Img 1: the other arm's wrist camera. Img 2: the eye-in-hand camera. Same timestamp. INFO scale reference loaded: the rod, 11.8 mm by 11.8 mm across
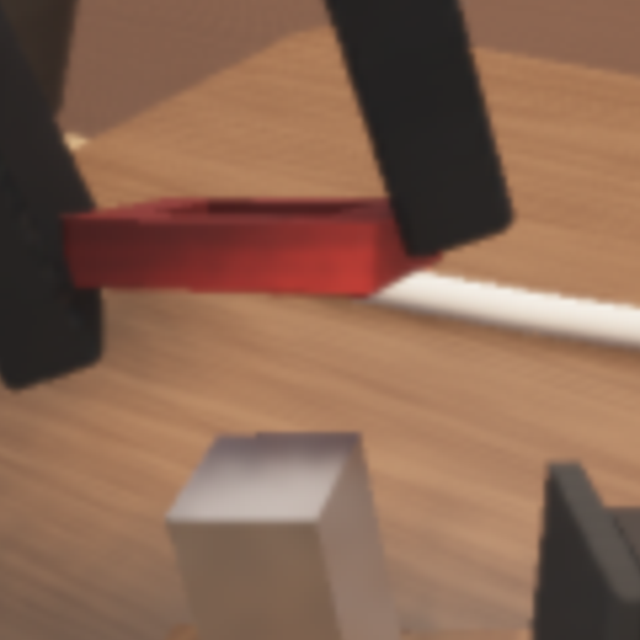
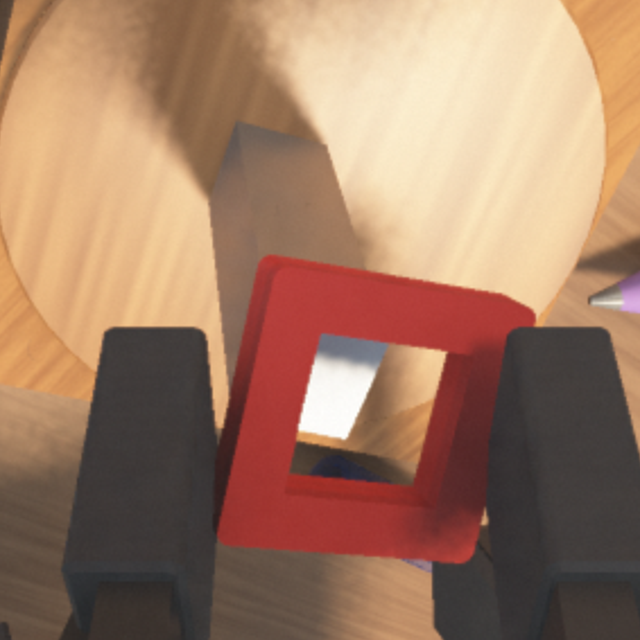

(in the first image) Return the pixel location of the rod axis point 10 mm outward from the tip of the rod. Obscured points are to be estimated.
(236, 357)
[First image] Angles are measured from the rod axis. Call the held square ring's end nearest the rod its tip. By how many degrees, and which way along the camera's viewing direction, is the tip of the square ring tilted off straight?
17° toward the camera
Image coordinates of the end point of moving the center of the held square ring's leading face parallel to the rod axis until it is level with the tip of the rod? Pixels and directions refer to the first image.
(295, 423)
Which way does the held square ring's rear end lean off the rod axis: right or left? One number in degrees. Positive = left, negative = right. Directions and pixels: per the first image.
-13
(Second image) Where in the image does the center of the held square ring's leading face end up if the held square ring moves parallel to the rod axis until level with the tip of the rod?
(337, 319)
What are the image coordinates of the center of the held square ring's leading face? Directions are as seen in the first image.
(262, 274)
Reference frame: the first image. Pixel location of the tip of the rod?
(264, 474)
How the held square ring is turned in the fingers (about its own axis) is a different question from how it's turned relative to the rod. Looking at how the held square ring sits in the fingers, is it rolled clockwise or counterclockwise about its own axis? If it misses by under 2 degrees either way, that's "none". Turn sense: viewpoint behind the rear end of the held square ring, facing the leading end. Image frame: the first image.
Clockwise
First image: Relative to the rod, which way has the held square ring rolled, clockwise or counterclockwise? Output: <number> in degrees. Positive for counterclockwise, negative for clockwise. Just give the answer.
+2
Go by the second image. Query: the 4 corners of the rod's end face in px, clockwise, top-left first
(269, 317), (389, 343), (345, 438), (231, 416)
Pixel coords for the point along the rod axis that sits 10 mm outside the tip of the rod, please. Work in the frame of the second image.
(323, 448)
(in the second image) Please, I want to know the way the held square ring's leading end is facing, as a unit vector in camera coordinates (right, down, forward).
[-0.31, -0.26, 0.91]
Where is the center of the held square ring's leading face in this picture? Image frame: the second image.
(359, 404)
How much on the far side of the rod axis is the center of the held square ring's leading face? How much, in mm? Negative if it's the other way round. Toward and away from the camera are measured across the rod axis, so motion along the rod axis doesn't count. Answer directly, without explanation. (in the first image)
+7
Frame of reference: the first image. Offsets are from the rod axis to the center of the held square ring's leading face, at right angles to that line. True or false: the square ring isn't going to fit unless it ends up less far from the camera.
True
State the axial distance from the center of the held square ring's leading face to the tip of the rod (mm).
13
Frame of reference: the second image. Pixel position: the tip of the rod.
(309, 380)
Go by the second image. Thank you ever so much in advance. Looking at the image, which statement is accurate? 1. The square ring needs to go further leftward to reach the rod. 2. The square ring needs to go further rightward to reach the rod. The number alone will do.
1
